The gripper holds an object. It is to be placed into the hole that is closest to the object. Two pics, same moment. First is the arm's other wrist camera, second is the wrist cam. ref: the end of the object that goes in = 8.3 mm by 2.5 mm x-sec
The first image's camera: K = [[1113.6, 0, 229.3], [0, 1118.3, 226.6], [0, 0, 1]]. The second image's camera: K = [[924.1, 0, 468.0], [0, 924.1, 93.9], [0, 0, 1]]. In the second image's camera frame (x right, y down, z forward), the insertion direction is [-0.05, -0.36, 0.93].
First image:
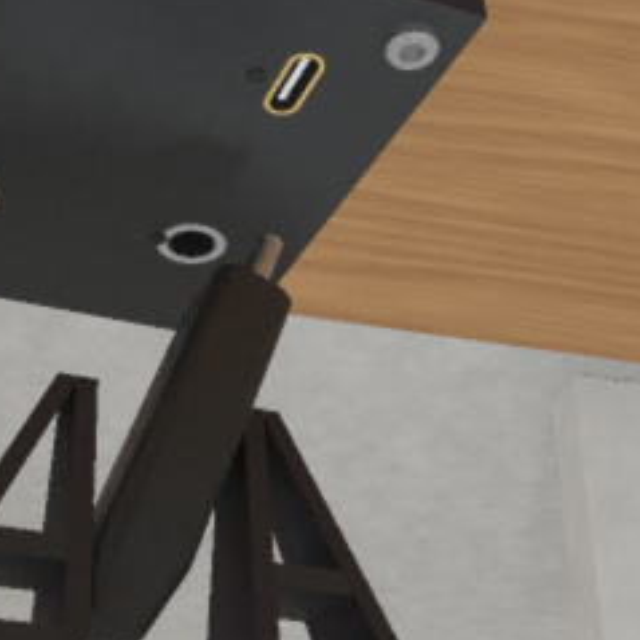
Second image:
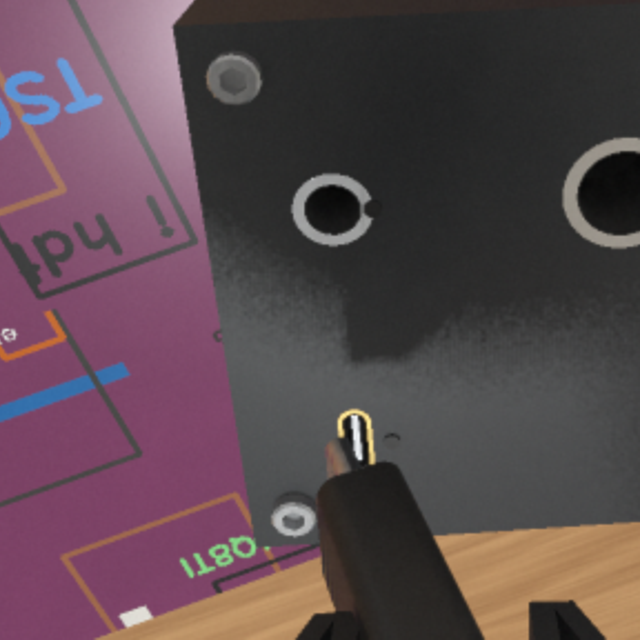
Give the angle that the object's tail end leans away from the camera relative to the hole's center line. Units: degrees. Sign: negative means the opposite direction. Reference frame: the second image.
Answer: -4

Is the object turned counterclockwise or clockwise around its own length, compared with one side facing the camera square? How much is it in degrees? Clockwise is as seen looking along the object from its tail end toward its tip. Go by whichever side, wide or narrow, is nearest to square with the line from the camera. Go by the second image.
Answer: Clockwise, 14°

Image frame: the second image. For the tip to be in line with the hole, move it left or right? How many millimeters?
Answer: Right, 2 mm

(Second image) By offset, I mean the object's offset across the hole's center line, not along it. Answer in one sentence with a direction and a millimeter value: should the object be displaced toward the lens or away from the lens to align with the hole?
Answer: It should be displaced 10 mm away from the lens.

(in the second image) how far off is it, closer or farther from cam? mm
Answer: closer, 10 mm
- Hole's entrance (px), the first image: (293, 84)
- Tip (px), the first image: (259, 254)
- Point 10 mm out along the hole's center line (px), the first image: (297, 160)
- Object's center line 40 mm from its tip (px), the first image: (107, 612)
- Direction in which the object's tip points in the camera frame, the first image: [0.32, -0.70, 0.64]
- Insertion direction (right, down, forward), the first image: [-0.01, -0.82, 0.58]
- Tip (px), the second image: (339, 469)
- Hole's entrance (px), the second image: (356, 442)
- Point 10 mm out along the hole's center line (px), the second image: (350, 508)
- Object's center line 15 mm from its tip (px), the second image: (387, 585)
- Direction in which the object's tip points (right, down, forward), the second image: [-0.40, -0.32, 0.86]
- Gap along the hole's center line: 15 mm
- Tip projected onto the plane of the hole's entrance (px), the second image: (349, 373)
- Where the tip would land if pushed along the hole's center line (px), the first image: (256, 142)

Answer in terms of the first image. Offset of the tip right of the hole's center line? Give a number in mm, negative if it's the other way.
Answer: -4
